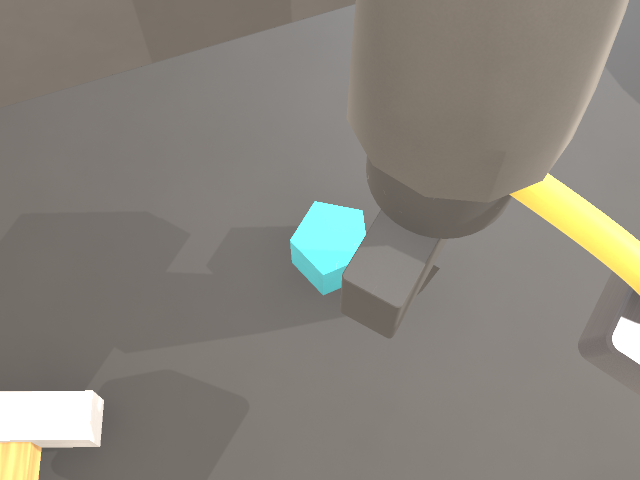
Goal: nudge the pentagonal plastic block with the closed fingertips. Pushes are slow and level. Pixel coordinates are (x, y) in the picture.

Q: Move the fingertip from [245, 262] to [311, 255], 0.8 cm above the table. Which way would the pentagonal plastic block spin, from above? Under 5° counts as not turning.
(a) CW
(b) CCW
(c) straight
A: c
